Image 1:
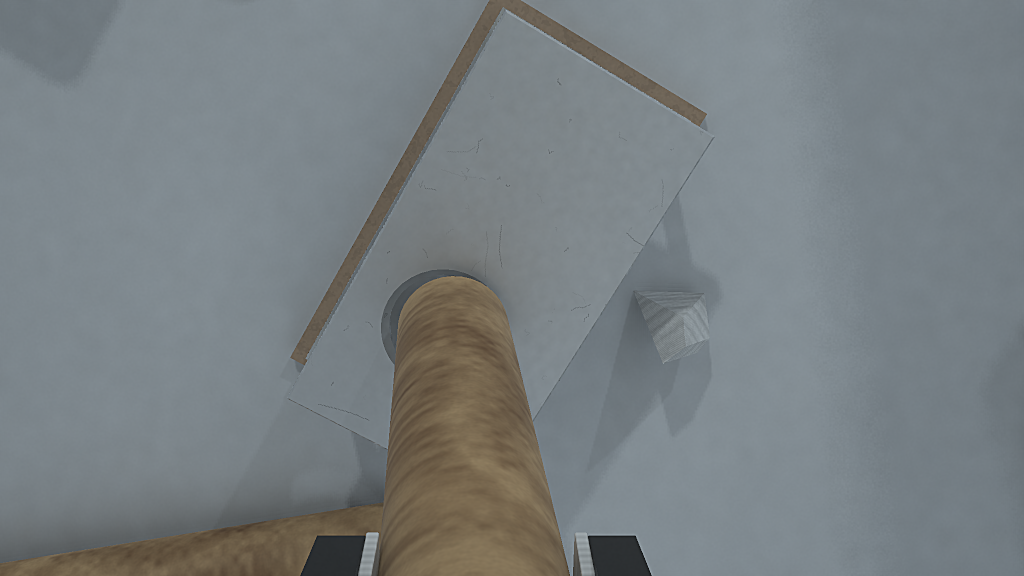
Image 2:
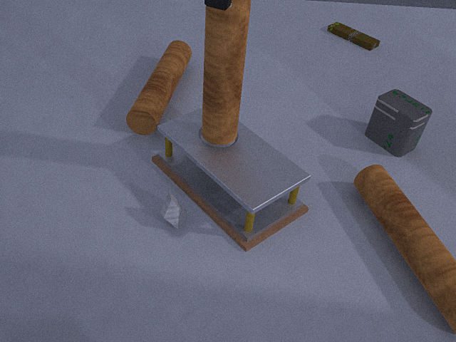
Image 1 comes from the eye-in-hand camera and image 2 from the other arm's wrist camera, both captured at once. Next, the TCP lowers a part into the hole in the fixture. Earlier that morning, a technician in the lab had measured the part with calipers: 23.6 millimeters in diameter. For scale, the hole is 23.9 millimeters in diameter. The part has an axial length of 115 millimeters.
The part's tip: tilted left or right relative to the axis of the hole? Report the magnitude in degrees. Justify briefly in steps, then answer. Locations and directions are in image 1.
Tip at (453, 329)
50 mm back along its center line: (461, 427)
If it were straight, that would be at (445, 426)
The difference has a component of 15.7 px right
At about 6.01 px/mm, that's 15.7 / 6.01 = 2.6 mm
Its rear end leans asin(2.6 / 50) = 3° that way, so its tip points left
Answer: left, 3°

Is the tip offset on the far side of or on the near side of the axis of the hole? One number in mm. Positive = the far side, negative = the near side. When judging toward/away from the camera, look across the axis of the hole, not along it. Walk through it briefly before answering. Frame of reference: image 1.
Image 1: tip at (453, 329), hole at (443, 329)
Image 2: tip at (219, 133), hole at (218, 134)
Let g be the gap along the axis, d the offset away from image 1's camera, and s the offset to the right in image 1
s ≈ 2.1 mm
In image 1 it looks -0.3 mm out along the axis: 0.32 g + 0.95 d - 0.01 s = -0.3
In image 2 it looks 1.0 mm out along the axis: 0.79 g + 0.24 d - 0.56 s = 1.0
Solving: g = 3.2 mm, d = -1.4 mm
Answer: -1.4
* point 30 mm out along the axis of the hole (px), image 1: (438, 381)
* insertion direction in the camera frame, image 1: [-0.03, -0.28, 0.96]
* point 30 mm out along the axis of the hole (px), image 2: (222, 96)
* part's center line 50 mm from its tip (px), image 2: (223, 68)
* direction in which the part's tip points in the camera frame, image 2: [-0.07, 0.70, 0.71]
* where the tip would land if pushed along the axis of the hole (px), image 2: (219, 136)
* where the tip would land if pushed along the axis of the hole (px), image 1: (453, 324)

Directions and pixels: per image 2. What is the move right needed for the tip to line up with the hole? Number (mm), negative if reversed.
-0.5
